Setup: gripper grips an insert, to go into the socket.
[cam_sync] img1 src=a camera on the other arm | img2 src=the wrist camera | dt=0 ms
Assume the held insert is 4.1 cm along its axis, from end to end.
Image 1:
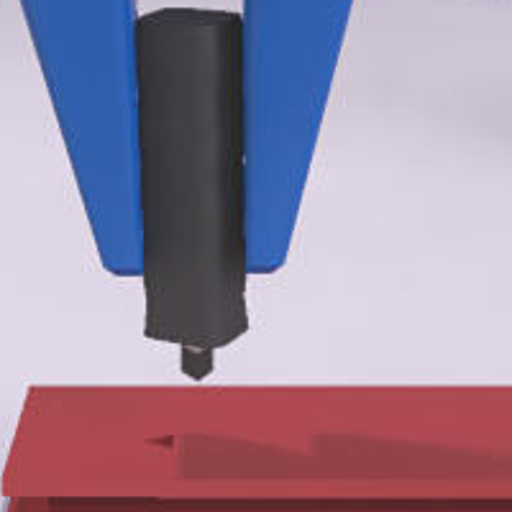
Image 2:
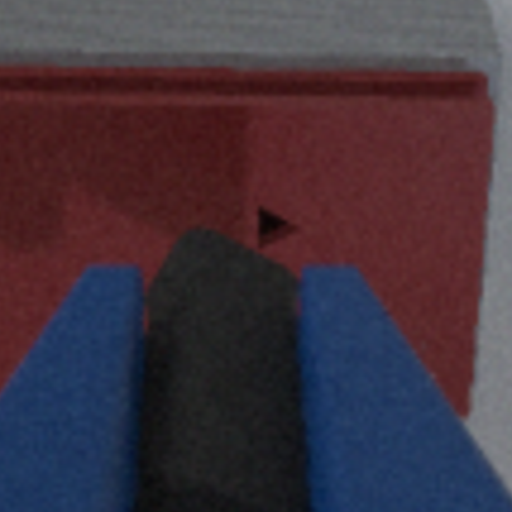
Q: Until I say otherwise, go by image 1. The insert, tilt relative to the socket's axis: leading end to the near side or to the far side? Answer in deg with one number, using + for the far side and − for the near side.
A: 3
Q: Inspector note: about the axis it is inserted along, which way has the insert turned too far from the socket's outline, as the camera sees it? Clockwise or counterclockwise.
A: clockwise
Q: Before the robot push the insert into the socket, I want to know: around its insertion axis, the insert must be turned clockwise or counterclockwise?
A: Counterclockwise
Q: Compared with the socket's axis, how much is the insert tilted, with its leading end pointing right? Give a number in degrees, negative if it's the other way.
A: 1
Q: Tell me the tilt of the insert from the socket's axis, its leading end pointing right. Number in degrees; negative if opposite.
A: 1
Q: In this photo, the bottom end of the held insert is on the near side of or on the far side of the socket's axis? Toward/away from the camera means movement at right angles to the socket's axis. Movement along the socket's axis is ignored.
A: Near side
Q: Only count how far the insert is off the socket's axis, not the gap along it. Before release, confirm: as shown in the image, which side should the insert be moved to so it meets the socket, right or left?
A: Left
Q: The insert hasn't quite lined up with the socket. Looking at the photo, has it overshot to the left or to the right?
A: It has overshot to the right.
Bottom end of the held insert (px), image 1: (197, 375)
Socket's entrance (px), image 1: (163, 441)
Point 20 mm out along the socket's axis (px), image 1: (160, 281)
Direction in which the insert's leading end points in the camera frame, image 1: [0.02, 0.88, 0.48]
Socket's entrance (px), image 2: (272, 228)
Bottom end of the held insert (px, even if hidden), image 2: (221, 262)
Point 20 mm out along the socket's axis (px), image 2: (273, 351)
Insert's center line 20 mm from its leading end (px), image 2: (221, 386)
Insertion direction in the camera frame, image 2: [0.02, -0.48, 0.88]
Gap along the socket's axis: 9.1 mm
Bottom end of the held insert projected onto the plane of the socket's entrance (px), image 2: (223, 210)
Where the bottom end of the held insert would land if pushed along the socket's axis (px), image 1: (197, 446)
